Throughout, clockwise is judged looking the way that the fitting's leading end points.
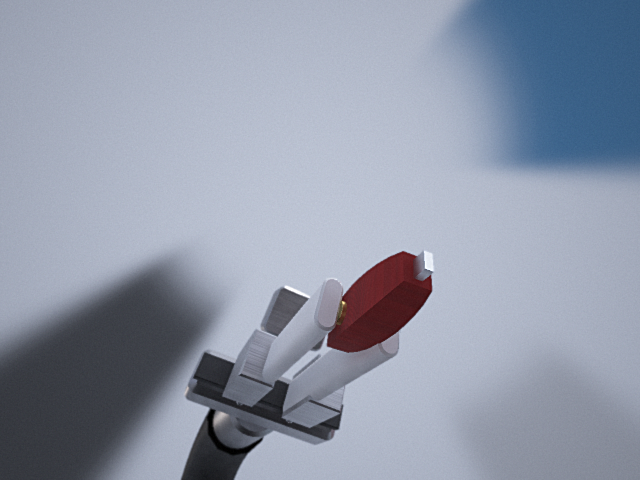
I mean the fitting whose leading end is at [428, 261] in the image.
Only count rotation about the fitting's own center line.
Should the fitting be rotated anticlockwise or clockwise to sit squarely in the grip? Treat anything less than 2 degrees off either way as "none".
Anticlockwise
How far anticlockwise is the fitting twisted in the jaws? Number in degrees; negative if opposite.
-6
